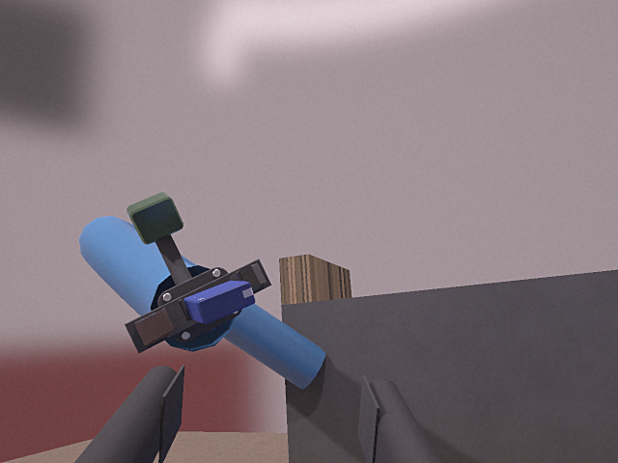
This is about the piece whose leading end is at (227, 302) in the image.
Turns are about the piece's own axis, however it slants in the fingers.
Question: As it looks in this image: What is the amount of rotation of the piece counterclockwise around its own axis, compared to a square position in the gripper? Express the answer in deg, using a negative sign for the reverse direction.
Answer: -7
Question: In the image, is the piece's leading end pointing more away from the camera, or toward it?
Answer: toward
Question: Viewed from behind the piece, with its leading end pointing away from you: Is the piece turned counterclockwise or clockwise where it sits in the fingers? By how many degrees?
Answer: counterclockwise, 7°
